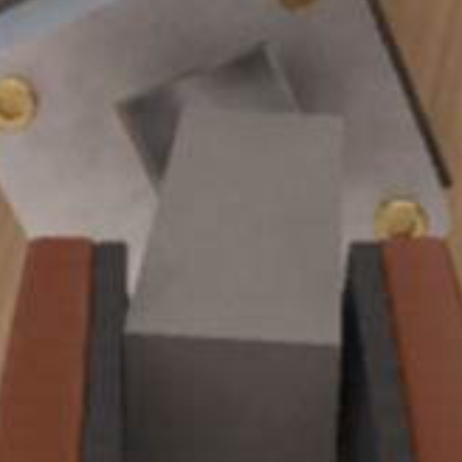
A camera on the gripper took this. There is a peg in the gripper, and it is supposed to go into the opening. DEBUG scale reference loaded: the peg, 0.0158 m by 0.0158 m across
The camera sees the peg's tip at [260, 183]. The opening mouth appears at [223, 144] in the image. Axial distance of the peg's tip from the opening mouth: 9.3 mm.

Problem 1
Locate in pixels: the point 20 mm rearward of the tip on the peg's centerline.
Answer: [248, 282]
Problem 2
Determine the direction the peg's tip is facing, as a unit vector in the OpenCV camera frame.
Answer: [0.11, -0.42, 0.90]
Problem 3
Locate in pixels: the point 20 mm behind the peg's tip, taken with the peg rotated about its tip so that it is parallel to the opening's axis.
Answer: [268, 273]
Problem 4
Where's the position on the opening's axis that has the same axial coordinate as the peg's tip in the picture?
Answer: [224, 178]
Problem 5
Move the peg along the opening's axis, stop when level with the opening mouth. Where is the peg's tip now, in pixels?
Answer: [257, 149]
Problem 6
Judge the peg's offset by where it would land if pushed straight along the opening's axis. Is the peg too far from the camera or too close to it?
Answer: Too far from the camera, by 1 mm.
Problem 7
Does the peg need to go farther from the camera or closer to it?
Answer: Closer to the camera, by 1 mm.
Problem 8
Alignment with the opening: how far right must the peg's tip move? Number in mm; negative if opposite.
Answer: -4
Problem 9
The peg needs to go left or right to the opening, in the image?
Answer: Left
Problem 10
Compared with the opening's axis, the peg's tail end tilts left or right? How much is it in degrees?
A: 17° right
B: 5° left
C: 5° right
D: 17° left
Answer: B
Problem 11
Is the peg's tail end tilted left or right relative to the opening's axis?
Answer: Left
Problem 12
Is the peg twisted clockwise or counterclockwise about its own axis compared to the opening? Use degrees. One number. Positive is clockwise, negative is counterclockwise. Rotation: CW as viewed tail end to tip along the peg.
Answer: +24
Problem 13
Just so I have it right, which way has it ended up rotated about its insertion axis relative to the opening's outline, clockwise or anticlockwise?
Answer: Clockwise
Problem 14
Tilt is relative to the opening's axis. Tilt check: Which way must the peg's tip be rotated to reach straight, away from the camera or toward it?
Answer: The tip must be rotated 2° away from the camera.
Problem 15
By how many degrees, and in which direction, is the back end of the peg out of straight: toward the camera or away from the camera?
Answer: 2°, away from the camera
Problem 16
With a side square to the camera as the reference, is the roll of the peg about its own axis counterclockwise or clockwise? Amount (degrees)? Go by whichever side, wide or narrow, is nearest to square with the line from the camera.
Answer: Counterclockwise, 5°
